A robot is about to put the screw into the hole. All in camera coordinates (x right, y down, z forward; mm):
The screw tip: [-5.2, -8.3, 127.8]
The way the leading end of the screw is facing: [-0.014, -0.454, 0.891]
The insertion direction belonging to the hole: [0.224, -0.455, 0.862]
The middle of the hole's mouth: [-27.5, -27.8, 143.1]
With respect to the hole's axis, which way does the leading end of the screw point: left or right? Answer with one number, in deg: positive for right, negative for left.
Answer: -14
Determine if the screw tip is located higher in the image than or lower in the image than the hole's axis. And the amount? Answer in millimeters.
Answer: 10.1 mm lower
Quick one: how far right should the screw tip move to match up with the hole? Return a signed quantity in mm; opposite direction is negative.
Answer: -26.8
